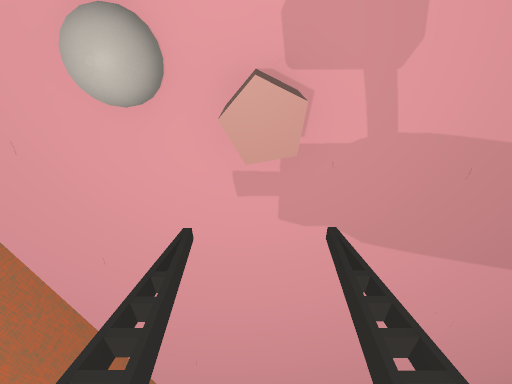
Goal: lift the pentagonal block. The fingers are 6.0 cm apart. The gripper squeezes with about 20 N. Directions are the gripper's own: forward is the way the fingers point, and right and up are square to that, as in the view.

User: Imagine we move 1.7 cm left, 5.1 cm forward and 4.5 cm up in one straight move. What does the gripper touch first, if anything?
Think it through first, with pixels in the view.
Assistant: Path of the gripper's tip: (259, 233) to (226, 105)
Height above the table: 6.5 cm to 1.4 cm
After 4.3 cm, a finger hits the pentagonal block at (298, 142).
Answer: The pentagonal block

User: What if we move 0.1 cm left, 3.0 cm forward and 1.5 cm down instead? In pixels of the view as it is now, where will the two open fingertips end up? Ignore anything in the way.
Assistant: (207, 218) and (309, 218)

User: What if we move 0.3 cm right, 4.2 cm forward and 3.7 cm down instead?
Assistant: (219, 234) and (308, 233)

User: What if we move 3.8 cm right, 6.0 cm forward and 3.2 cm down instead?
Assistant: (270, 212) and (353, 212)

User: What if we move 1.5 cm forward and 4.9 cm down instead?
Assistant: (210, 279) and (309, 279)

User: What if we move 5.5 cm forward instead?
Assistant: (212, 177) and (305, 176)
